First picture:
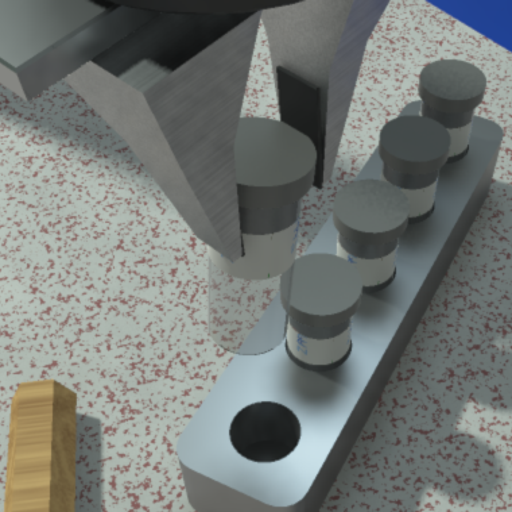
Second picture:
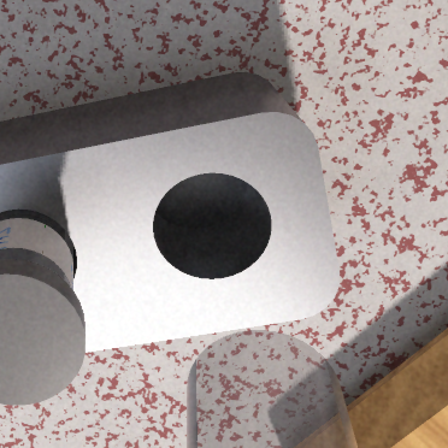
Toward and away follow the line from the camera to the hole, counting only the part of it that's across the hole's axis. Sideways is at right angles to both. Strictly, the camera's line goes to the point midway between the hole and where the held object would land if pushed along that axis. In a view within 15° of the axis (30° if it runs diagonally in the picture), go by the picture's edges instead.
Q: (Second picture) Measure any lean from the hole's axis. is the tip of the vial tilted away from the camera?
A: yes
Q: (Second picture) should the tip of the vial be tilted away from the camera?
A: no
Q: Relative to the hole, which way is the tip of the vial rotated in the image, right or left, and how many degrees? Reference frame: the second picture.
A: Right, 6.5 degrees
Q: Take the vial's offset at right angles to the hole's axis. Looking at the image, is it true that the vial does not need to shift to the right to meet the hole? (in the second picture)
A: No
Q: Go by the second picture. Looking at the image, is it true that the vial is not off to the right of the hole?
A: Yes
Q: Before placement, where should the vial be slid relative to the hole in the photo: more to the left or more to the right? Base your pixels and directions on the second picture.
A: It should be slid more to the right.
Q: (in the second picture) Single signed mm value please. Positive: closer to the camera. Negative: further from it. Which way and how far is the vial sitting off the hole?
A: -4.4
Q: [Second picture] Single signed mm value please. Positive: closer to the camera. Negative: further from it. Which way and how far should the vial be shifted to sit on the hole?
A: 4.4
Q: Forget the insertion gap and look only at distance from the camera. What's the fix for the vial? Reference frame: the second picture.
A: Move it toward the camera.
